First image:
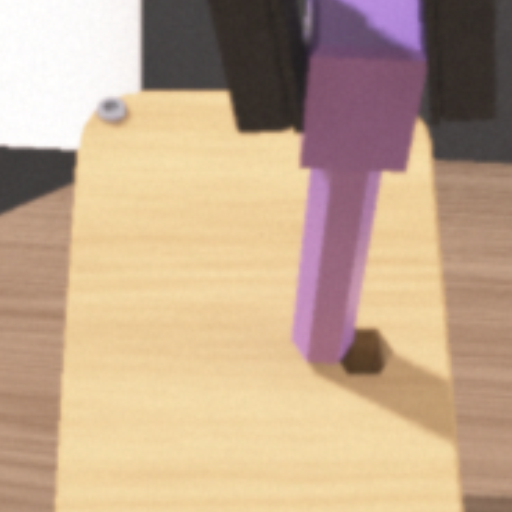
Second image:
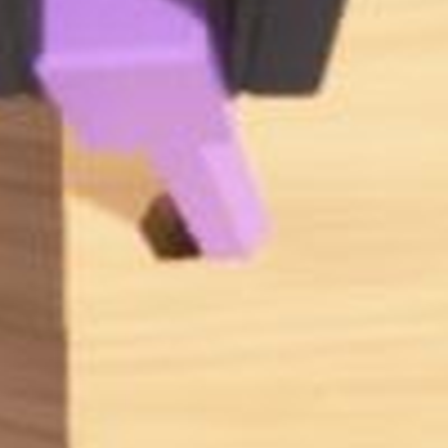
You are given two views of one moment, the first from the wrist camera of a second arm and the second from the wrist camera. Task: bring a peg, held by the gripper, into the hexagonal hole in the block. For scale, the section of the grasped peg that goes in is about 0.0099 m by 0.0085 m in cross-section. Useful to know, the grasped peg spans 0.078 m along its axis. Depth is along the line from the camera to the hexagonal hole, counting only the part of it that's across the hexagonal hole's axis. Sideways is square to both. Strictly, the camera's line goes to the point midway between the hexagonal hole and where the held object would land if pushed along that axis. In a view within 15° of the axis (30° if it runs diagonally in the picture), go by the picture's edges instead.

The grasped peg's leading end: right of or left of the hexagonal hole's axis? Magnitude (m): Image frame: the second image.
0.0059 m right
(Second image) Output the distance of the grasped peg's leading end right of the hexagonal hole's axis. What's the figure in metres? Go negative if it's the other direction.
0.0059
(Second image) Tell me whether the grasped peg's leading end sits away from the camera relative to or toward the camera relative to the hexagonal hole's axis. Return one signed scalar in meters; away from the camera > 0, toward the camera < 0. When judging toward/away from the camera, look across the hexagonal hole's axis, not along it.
-0.0032
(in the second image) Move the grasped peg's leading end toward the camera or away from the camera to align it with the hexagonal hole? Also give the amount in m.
0.0032 m away
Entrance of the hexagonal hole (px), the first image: x=362, y=351
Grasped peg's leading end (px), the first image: x=321, y=339
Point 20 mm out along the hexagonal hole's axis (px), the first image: x=373, y=285
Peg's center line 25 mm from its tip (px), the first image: x=334, y=254
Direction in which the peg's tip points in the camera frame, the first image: [-0.08, 0.61, 0.79]
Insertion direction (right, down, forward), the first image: [-0.06, 0.61, 0.79]
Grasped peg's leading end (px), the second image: x=229, y=226
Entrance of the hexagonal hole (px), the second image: x=176, y=226
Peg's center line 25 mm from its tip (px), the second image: x=203, y=168
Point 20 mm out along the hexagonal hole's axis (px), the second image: x=154, y=180
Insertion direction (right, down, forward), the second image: [0.15, 0.24, 0.96]
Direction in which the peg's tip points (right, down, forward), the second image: [0.16, 0.23, 0.96]
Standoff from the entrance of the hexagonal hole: 0.0020 m
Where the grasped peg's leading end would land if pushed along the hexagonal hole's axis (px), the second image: x=231, y=230
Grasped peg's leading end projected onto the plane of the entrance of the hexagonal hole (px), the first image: x=321, y=346
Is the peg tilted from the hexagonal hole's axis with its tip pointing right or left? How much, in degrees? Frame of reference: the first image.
1° left
